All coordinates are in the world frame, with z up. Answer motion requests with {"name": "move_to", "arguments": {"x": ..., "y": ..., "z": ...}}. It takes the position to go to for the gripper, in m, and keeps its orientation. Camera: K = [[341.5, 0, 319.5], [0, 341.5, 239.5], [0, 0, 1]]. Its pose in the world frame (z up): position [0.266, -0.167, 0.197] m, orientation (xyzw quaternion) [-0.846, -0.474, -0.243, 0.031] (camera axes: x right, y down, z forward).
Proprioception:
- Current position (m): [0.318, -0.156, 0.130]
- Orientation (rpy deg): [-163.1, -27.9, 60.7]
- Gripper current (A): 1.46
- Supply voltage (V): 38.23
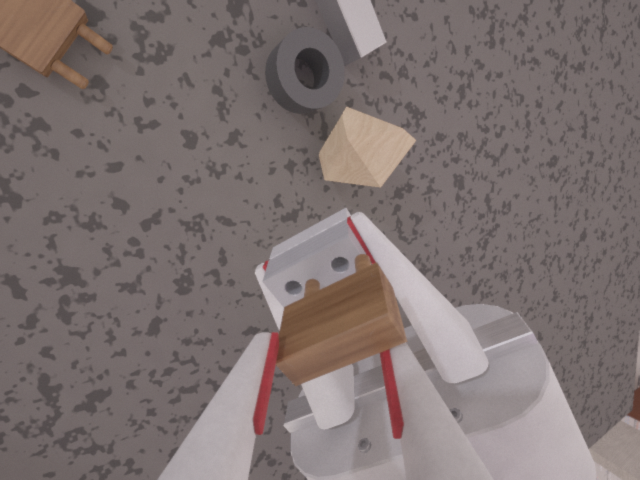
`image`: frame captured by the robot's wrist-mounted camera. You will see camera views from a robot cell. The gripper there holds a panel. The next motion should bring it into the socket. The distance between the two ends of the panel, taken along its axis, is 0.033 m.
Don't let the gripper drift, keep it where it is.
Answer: {"name": "move_to", "arguments": {"x": 0.318, "y": -0.156, "z": 0.130}}
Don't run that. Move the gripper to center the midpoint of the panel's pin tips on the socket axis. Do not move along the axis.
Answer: {"name": "move_to", "arguments": {"x": 0.318, "y": -0.162, "z": 0.126}}
